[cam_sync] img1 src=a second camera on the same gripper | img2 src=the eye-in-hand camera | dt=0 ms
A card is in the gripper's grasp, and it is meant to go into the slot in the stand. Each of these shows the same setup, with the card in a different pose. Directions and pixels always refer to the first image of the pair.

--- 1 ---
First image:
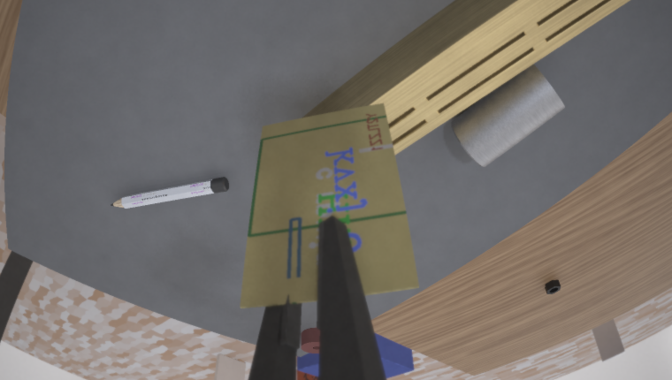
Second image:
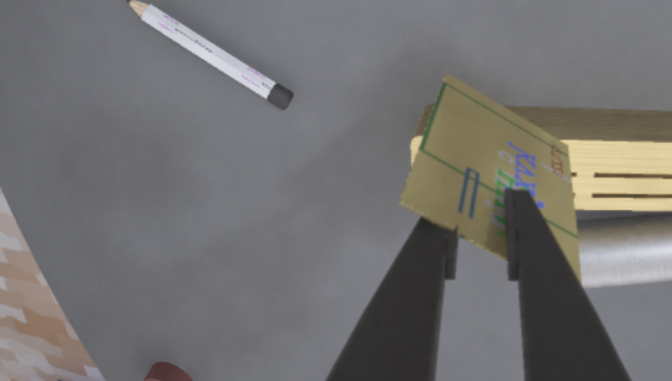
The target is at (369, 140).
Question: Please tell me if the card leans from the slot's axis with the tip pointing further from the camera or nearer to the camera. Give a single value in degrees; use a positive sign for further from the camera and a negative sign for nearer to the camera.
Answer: -4

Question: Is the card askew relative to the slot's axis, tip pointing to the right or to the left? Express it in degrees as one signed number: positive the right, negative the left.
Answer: 0

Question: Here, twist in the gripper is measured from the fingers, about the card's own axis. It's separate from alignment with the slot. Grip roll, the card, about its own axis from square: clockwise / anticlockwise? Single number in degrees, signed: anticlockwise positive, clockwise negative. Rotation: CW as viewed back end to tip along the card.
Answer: -31

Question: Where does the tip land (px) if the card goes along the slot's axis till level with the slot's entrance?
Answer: (322, 102)

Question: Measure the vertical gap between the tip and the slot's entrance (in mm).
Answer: 9.9 mm

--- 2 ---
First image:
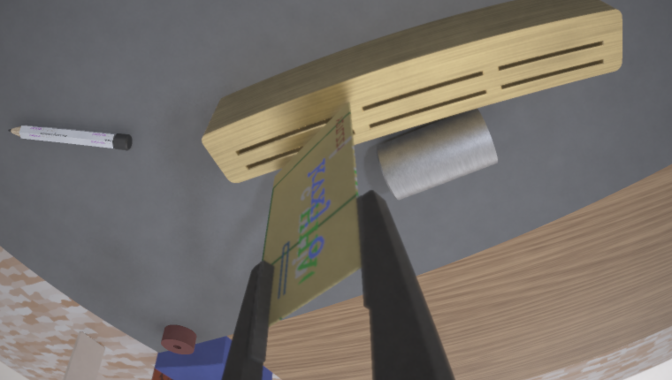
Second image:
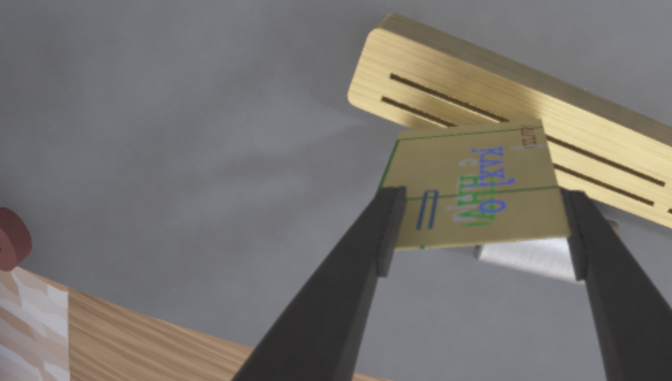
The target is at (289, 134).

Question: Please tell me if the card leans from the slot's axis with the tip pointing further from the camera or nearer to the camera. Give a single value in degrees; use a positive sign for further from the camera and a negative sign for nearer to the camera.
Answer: 0

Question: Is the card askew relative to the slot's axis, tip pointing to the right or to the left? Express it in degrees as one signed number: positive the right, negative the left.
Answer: 0

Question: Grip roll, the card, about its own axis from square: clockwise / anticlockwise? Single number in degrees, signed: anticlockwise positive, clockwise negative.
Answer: 6

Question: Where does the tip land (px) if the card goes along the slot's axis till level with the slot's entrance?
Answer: (309, 140)

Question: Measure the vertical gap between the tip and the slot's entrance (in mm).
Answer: 1.3 mm

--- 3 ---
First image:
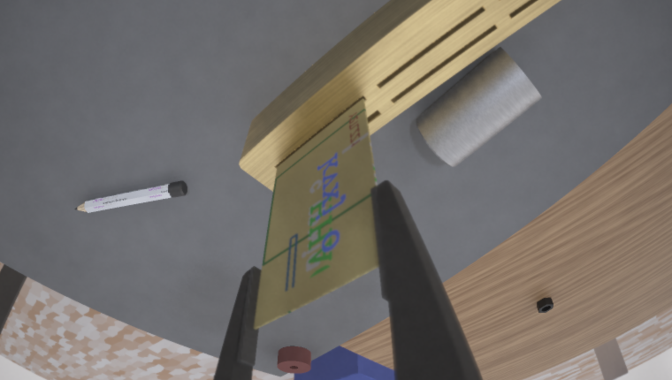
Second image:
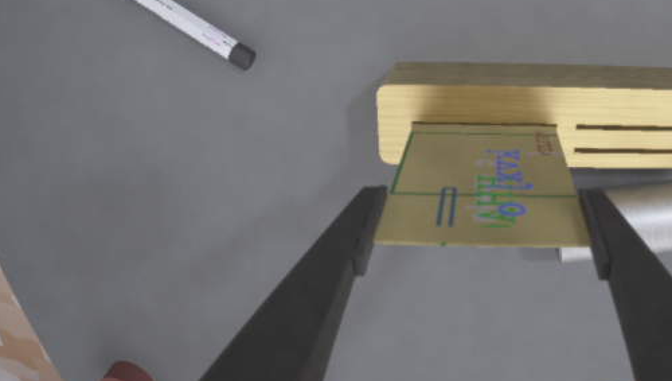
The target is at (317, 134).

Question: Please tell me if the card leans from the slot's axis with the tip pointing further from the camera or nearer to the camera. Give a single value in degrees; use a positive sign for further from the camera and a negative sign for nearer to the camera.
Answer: 0

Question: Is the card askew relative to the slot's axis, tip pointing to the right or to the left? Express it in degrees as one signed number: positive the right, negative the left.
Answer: 0

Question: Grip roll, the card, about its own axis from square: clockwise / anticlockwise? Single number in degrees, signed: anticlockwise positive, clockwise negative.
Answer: 0

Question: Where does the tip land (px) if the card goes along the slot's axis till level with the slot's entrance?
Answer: (317, 134)

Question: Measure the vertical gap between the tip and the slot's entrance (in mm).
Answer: 0.2 mm
